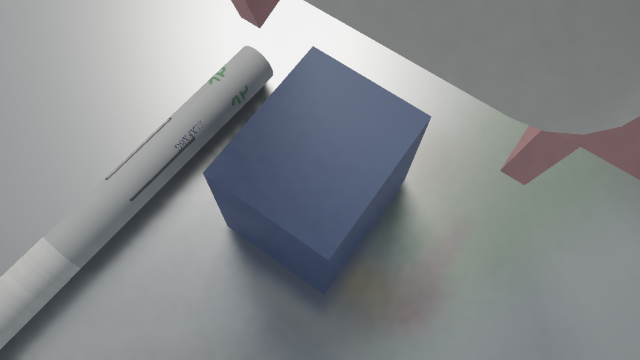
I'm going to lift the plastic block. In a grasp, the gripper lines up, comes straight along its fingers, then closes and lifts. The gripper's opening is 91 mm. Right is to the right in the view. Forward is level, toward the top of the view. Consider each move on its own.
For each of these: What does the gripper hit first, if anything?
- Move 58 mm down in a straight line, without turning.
The marker
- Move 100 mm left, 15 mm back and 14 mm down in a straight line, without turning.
The plastic block
